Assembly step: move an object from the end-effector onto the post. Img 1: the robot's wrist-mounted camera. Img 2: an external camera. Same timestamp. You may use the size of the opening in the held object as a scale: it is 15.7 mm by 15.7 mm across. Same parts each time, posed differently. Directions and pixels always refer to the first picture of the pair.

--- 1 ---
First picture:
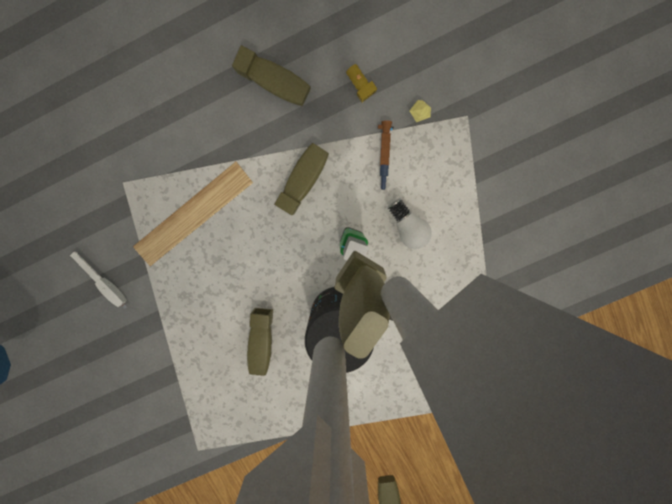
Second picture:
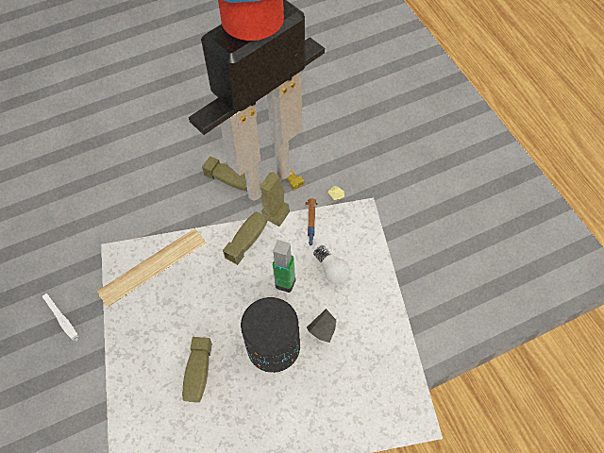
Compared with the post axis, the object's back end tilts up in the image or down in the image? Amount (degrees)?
down, 6°
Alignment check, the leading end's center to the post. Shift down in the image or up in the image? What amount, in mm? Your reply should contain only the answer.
up, 0.4 mm
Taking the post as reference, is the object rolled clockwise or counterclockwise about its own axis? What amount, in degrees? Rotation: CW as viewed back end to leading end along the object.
clockwise, 12°
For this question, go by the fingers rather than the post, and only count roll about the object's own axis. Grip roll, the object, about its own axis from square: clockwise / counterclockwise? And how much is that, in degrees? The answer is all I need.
counterclockwise, 16°
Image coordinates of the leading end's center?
[359, 273]
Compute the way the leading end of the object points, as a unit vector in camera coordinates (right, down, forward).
[0.04, -0.26, 0.97]

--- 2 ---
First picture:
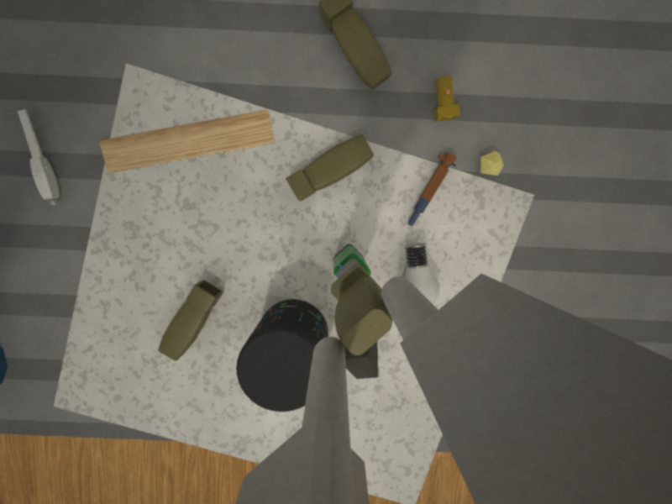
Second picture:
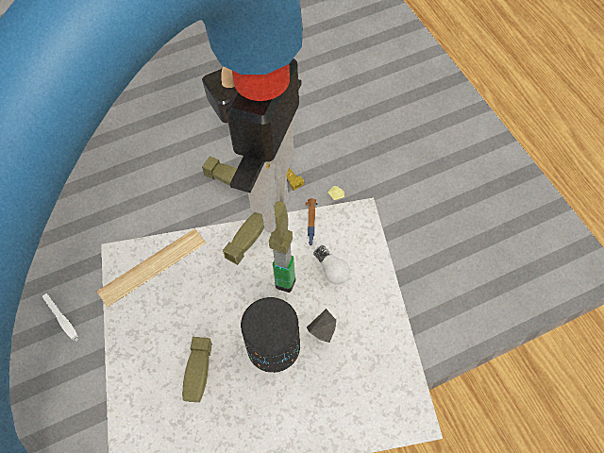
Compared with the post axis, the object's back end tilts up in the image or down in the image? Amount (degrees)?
0°
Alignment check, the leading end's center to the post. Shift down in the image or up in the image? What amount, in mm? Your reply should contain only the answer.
0.0 mm
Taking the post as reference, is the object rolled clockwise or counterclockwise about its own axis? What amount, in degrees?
0°
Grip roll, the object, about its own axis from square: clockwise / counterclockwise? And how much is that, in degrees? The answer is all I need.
0°
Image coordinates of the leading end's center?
[355, 286]
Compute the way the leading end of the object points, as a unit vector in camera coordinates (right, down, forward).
[0.00, -0.13, 0.99]

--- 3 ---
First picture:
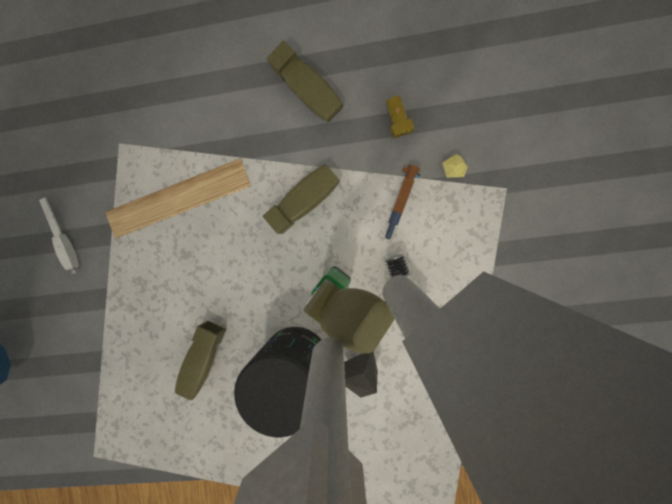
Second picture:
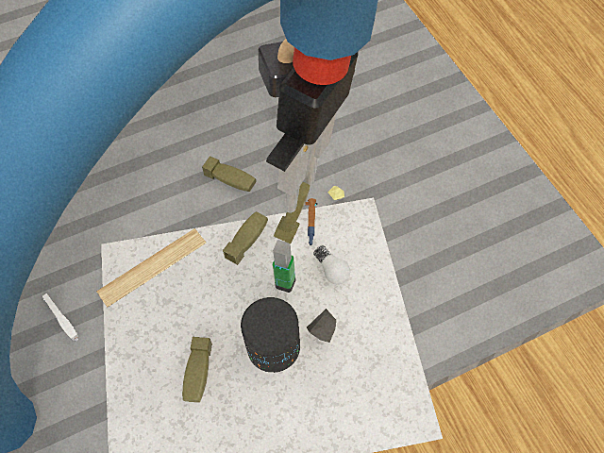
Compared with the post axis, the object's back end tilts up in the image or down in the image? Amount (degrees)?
up, 6°
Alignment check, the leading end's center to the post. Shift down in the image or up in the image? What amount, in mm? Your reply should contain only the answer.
down, 2.4 mm
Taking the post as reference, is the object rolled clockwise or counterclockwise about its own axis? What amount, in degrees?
0°
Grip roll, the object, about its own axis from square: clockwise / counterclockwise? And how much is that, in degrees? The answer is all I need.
counterclockwise, 9°
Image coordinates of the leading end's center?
[327, 306]
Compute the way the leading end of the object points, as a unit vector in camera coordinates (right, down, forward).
[-0.27, 0.05, 0.96]
